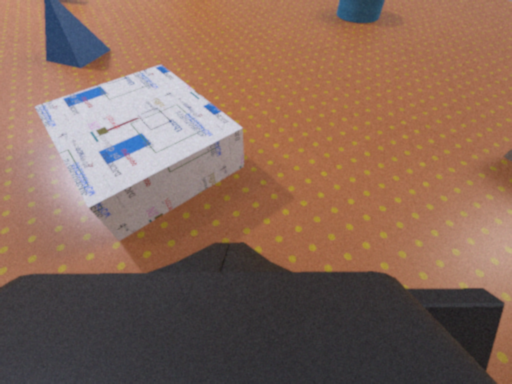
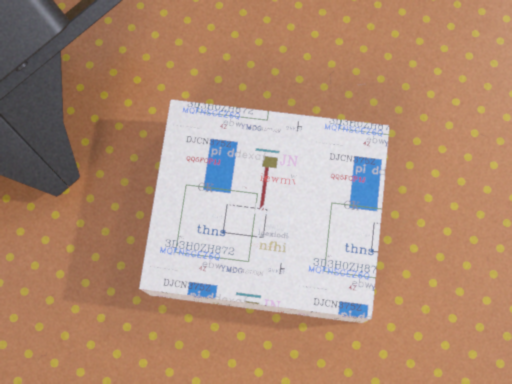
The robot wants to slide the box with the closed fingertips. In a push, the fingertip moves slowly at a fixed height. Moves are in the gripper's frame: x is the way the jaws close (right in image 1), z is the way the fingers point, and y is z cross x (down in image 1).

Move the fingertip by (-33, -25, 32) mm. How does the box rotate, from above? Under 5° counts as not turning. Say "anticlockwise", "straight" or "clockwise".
straight
